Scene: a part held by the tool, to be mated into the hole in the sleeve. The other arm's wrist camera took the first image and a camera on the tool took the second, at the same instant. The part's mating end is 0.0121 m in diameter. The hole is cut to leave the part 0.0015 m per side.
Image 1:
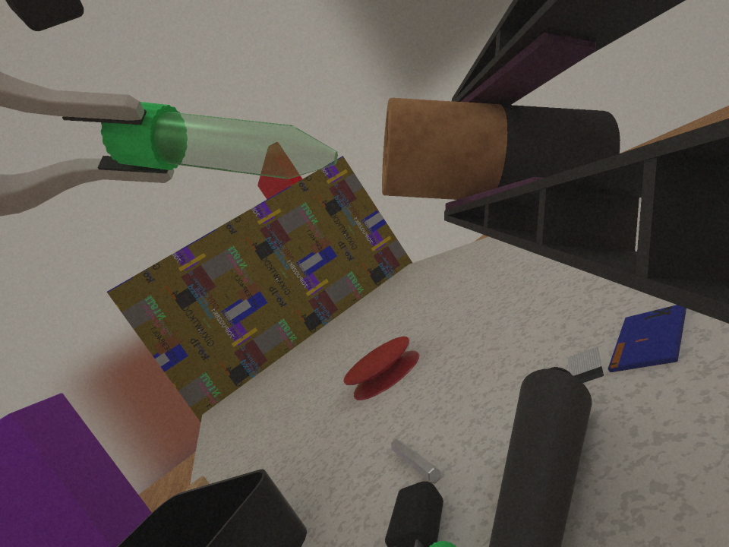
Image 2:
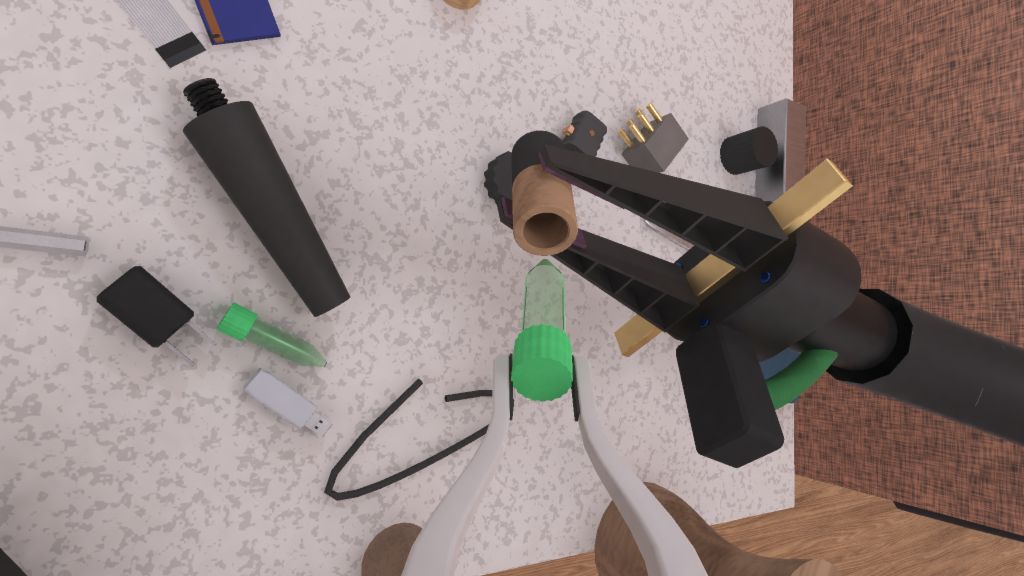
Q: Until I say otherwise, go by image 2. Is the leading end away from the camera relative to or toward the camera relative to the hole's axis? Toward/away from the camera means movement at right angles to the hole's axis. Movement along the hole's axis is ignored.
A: away

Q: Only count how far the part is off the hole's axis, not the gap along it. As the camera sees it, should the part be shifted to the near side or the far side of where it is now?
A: the near side

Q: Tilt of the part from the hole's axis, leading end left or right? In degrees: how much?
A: 3° right

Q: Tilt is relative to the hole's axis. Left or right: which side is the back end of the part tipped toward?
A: Left

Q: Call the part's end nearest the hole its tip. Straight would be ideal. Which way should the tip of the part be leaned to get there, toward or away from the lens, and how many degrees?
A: Toward the lens, 10°
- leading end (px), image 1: x=336, y=157
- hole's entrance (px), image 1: x=385, y=147
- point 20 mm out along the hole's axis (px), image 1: x=298, y=142
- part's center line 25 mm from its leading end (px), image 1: x=233, y=145
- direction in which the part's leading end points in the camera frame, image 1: [0.98, 0.15, -0.14]
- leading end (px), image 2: x=545, y=262
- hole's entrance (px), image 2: x=545, y=232
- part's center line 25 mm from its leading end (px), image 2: x=543, y=309
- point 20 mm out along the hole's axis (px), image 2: x=549, y=272
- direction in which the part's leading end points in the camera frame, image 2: [0.07, -0.57, 0.82]
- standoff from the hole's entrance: 11.1 mm
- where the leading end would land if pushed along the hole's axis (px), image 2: x=543, y=240
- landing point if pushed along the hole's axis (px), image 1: x=384, y=160

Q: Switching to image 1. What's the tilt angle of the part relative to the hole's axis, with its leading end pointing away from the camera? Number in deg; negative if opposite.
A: -10

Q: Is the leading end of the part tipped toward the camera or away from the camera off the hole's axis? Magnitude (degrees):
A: 10° toward
